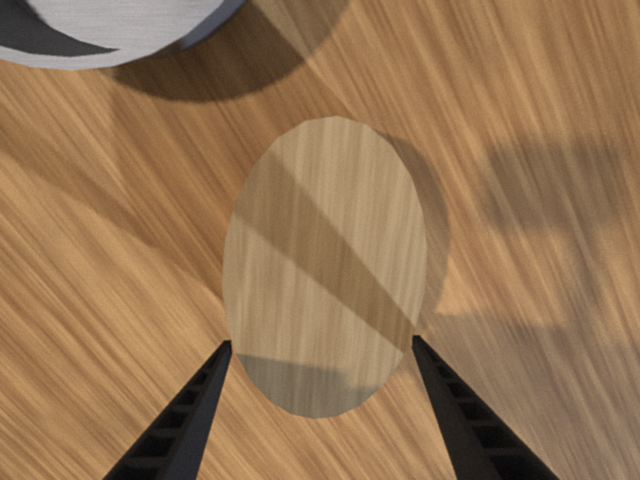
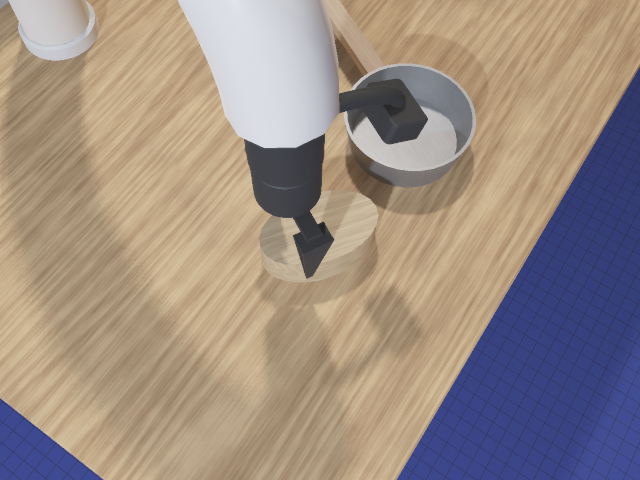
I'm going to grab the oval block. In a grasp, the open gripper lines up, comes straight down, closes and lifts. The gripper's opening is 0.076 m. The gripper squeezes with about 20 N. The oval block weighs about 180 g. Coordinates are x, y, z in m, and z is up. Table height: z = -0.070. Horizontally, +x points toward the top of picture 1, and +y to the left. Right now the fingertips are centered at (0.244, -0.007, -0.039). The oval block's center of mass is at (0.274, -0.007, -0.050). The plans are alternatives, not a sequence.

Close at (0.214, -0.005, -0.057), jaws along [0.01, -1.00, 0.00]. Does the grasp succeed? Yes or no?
No

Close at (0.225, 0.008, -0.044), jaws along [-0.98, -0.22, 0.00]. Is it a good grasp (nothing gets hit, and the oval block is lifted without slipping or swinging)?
No.

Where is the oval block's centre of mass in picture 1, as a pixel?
(322, 266)

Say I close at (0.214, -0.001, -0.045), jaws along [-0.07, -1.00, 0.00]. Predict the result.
It slips out as the fingers close.

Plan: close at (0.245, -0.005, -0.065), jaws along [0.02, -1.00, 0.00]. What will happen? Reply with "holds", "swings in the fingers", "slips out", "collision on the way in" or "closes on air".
holds

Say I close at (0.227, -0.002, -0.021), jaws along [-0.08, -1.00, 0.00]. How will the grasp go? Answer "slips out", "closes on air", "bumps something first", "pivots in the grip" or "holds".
closes on air

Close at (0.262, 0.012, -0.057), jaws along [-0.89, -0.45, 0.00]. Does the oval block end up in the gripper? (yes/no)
no

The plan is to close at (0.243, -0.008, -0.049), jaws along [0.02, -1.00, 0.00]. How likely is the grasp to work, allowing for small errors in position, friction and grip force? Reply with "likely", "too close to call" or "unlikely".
likely

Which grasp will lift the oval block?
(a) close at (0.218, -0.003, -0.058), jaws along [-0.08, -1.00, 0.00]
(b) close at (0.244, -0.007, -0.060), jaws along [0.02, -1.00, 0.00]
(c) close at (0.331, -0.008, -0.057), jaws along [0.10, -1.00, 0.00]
(b)

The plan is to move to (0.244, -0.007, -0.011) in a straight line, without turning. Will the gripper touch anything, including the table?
No
